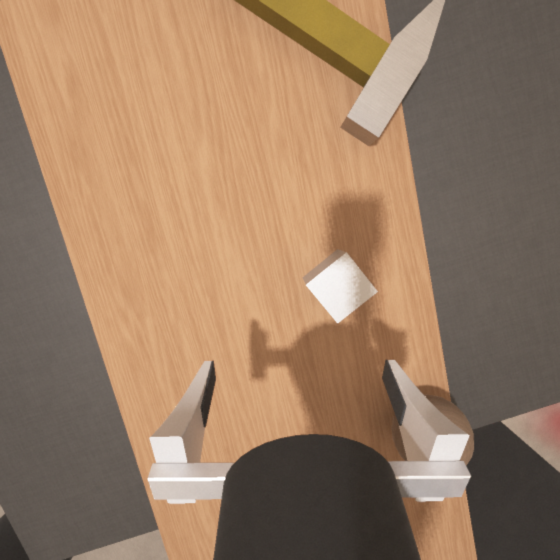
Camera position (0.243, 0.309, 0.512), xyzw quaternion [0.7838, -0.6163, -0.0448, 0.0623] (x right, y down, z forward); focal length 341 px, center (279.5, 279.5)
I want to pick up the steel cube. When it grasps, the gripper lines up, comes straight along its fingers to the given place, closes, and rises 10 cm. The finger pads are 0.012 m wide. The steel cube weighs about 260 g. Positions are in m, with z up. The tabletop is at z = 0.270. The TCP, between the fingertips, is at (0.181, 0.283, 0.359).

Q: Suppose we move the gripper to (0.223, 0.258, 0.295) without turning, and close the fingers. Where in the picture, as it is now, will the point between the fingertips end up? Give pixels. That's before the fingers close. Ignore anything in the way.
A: (346, 277)

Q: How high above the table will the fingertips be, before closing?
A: 0.025 m

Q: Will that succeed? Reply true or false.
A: true

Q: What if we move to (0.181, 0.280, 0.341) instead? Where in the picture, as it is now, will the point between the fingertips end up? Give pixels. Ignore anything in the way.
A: (302, 356)

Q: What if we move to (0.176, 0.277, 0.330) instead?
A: (305, 359)

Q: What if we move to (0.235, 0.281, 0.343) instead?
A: (328, 256)

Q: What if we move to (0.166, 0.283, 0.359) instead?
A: (291, 398)
